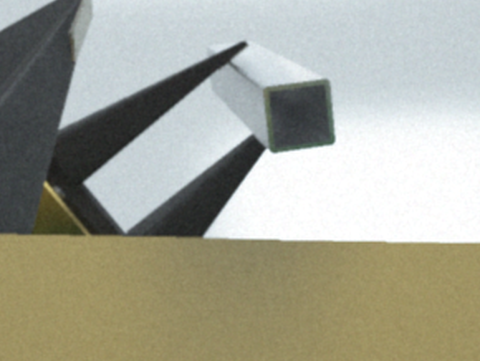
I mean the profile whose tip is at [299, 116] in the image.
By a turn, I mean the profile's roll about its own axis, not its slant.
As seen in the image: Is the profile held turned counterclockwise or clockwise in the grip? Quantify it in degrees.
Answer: Clockwise, 32 degrees

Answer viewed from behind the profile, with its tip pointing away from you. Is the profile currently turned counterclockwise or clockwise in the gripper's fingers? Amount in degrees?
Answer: Counterclockwise, 32 degrees
